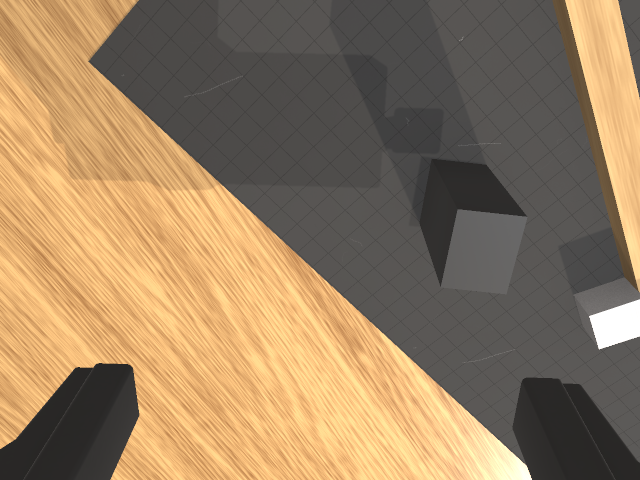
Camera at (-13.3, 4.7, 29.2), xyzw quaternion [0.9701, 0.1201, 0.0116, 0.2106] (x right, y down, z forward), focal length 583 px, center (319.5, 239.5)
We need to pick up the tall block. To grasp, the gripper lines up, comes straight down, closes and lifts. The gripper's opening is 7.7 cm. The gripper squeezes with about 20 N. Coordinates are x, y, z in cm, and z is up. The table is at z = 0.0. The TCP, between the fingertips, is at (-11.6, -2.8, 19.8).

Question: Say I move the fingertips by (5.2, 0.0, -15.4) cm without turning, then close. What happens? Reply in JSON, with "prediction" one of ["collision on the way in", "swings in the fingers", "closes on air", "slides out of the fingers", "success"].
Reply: {"prediction": "success"}

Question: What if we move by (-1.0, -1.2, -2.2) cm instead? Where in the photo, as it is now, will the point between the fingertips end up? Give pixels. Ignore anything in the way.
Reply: (274, 366)

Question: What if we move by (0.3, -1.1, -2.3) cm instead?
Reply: (326, 372)
